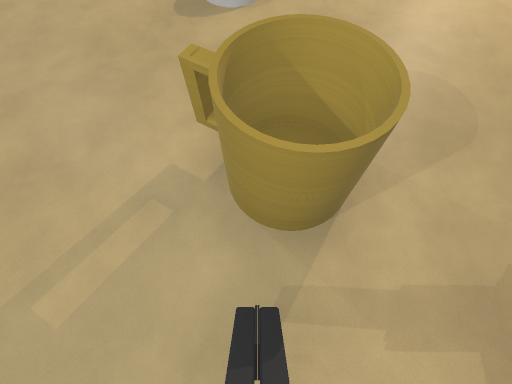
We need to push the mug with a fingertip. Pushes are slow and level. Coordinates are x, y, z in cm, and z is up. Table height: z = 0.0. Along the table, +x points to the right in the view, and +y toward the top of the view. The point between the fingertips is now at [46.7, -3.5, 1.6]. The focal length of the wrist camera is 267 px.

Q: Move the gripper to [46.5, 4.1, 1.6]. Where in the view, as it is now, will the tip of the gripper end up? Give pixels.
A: [252, 185]

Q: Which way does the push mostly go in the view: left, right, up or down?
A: up

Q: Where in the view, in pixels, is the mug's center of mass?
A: [285, 138]

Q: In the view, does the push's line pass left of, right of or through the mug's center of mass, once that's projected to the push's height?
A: Left of it

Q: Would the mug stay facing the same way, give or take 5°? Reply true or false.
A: false
